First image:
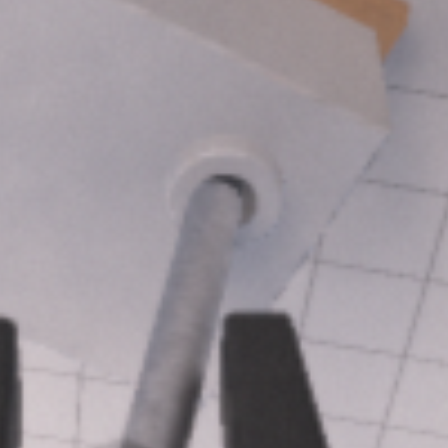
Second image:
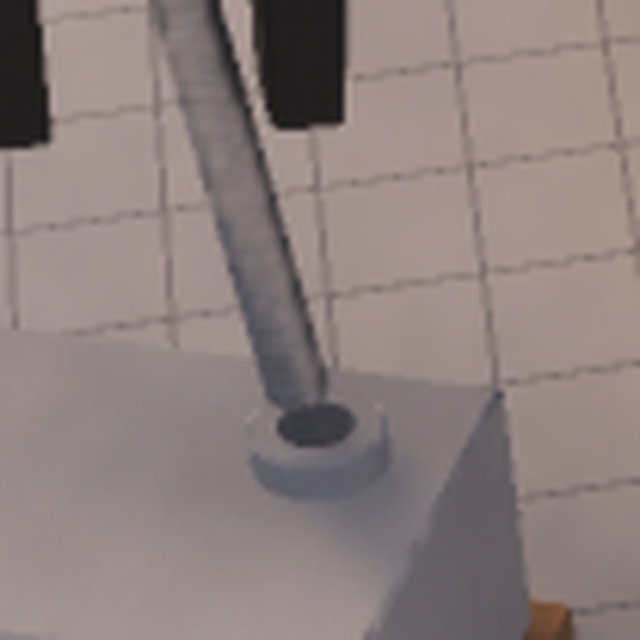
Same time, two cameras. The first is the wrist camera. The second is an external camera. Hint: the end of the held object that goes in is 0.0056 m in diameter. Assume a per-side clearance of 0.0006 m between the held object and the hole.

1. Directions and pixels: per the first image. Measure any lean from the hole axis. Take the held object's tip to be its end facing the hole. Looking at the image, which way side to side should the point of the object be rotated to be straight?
Left

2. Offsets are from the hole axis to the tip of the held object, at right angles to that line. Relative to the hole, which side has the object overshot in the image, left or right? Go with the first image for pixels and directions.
Left

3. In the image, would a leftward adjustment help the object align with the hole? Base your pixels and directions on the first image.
No

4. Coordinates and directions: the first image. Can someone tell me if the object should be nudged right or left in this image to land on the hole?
It should be nudged right.

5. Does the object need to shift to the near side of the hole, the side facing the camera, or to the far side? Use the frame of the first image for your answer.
far

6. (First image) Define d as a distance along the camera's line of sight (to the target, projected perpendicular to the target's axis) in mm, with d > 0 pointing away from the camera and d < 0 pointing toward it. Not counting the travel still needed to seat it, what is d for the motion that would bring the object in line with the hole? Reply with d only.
1.3
